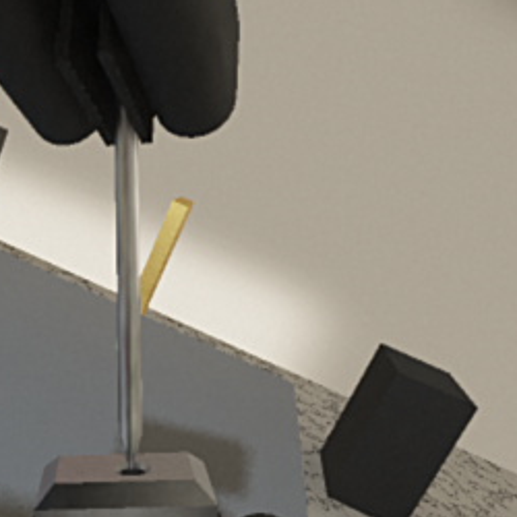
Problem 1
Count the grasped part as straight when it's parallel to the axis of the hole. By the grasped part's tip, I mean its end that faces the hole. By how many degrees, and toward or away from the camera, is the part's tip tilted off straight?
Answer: 9 degrees, toward the camera.
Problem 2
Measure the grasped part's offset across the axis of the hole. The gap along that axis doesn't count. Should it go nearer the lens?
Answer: No
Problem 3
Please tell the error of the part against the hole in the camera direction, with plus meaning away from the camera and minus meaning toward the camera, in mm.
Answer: -2 mm
